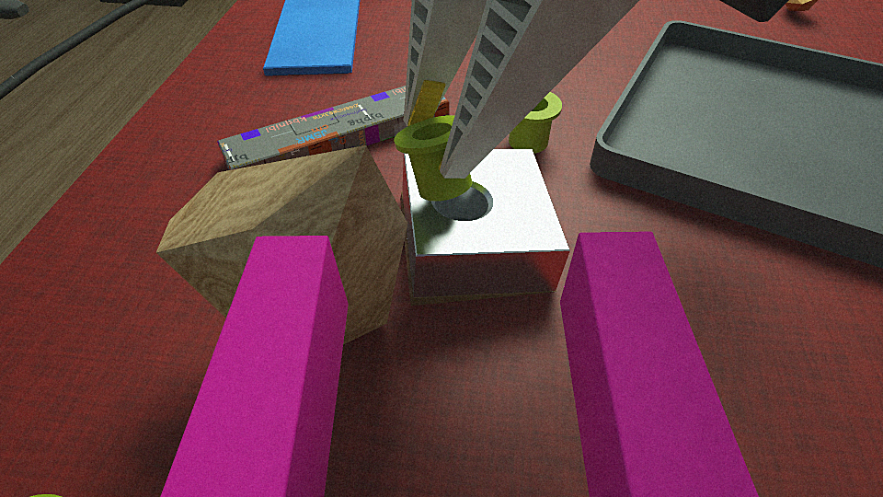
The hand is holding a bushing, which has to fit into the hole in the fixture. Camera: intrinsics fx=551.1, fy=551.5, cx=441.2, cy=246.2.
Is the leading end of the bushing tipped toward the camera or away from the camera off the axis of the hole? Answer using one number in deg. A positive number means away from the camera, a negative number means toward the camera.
-13
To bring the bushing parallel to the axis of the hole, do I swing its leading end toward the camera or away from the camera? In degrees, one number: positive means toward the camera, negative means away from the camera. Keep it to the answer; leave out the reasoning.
-13
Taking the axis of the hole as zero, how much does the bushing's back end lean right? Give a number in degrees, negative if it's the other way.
-18
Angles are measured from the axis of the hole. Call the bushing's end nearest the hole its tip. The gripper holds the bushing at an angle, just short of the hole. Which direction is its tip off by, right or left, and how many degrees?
Right, 18 degrees
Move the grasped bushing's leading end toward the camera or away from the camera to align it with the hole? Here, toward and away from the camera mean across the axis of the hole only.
Away
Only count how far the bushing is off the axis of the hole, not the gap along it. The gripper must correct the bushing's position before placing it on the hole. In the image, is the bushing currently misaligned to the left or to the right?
To the left
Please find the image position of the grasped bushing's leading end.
(445, 187)
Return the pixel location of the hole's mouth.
(462, 199)
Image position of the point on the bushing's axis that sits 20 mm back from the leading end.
(432, 132)
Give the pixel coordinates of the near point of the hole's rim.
(460, 217)
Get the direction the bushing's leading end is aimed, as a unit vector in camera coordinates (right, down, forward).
[0.22, 0.82, 0.53]
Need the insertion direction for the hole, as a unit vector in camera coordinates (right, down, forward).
[-0.08, 0.68, 0.73]
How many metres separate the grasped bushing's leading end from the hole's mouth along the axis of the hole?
0.0075 m
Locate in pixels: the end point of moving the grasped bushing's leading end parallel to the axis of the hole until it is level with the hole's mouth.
(443, 203)
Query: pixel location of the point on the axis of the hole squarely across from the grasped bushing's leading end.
(464, 183)
